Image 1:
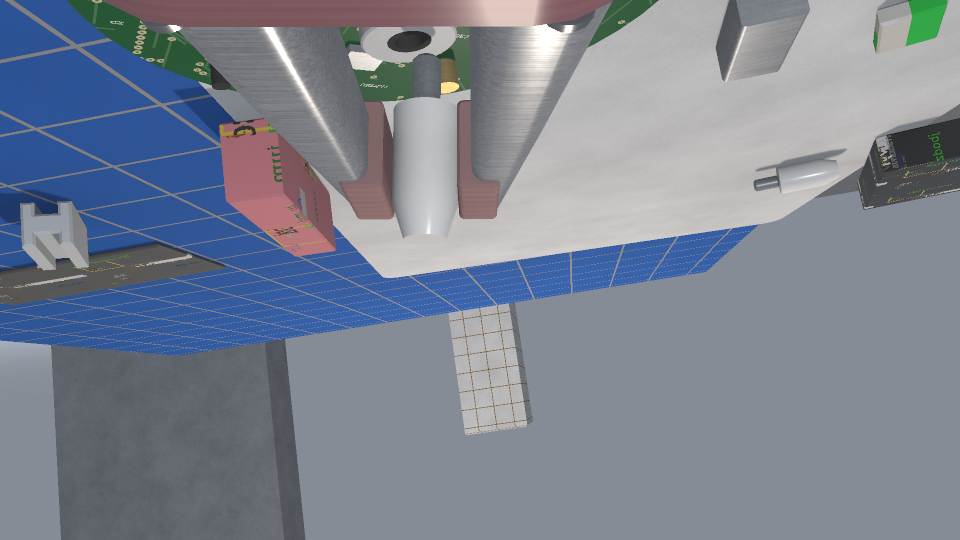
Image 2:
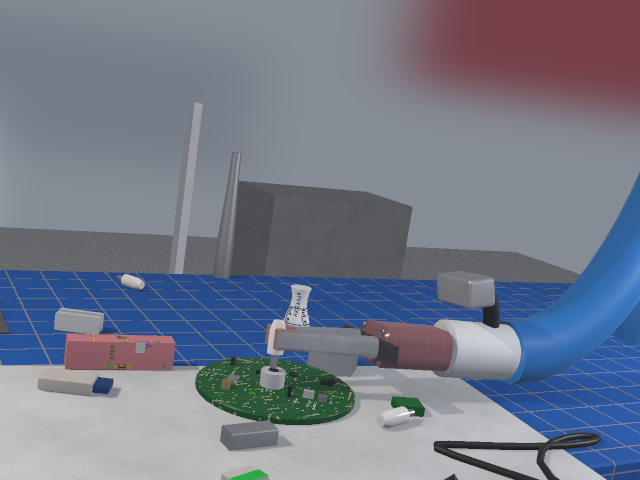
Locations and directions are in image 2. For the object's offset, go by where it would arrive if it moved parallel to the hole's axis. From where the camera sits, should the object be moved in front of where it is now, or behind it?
behind
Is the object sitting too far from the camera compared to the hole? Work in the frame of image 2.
No
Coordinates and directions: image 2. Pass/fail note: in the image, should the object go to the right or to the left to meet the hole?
To the right
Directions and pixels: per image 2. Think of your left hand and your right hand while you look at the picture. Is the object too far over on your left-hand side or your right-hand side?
It's too far over on the left-hand side.
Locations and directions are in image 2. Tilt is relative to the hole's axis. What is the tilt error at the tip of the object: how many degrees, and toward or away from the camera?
8° toward the camera
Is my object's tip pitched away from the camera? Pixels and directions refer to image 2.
No.
